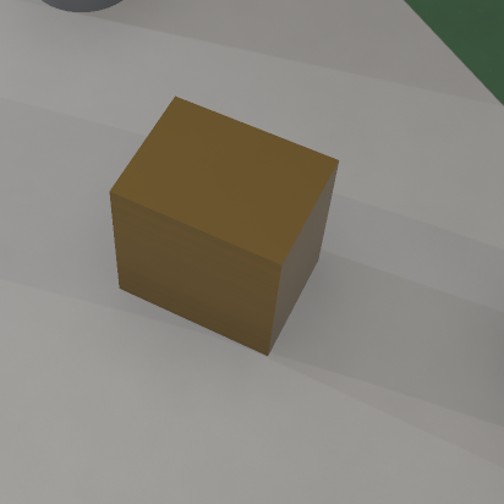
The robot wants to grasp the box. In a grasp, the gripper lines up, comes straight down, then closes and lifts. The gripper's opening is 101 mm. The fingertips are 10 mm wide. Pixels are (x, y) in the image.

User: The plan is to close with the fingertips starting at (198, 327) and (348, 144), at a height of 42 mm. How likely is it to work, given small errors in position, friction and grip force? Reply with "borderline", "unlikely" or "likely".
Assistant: likely
